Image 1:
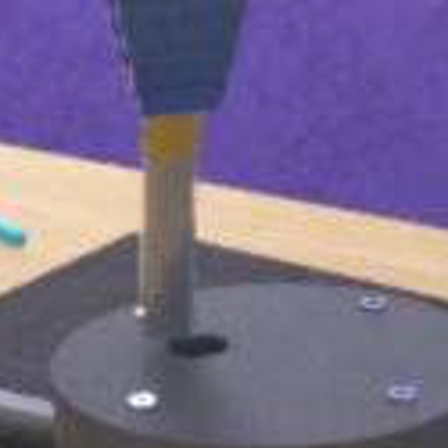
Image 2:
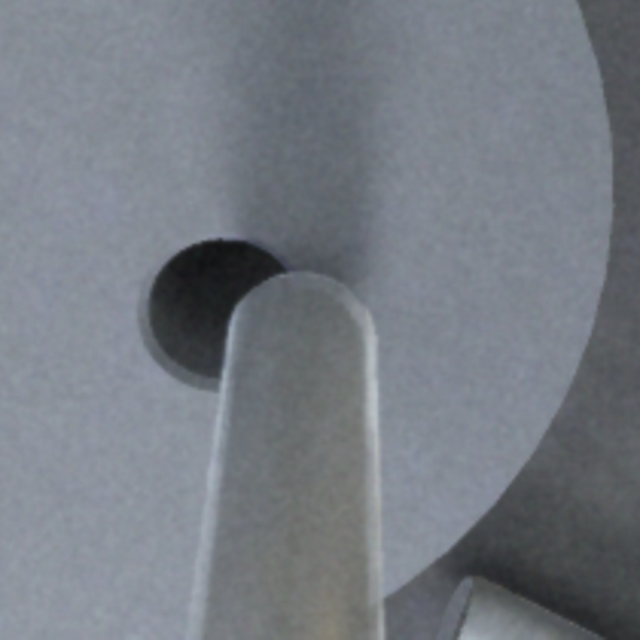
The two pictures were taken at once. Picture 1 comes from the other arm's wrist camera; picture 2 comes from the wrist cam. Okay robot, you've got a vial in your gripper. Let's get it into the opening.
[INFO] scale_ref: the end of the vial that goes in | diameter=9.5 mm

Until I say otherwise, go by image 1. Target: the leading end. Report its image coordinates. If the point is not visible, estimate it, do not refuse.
(167, 333)
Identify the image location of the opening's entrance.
(197, 345)
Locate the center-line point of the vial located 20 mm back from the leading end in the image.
(168, 217)
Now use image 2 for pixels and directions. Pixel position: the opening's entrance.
(223, 313)
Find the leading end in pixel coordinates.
(302, 329)
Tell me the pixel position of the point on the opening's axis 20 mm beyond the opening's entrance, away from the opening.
(212, 487)
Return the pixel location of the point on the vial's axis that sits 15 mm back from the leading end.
(293, 489)
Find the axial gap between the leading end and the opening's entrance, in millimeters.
2.7
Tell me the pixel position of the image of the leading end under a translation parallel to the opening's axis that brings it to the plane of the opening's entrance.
(301, 310)
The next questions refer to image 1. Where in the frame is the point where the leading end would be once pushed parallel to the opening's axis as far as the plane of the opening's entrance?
(167, 348)
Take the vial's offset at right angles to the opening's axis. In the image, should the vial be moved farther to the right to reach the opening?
Yes
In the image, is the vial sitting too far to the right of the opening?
No
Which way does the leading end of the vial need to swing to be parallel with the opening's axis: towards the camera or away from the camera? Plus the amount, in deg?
7.7 degrees away
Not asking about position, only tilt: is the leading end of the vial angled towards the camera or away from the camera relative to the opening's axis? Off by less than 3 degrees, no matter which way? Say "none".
Towards
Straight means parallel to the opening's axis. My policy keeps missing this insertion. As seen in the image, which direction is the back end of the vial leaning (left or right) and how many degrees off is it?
Right, 2.4 degrees
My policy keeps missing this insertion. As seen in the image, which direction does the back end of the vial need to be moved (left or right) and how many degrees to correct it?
Left, 2.4 degrees
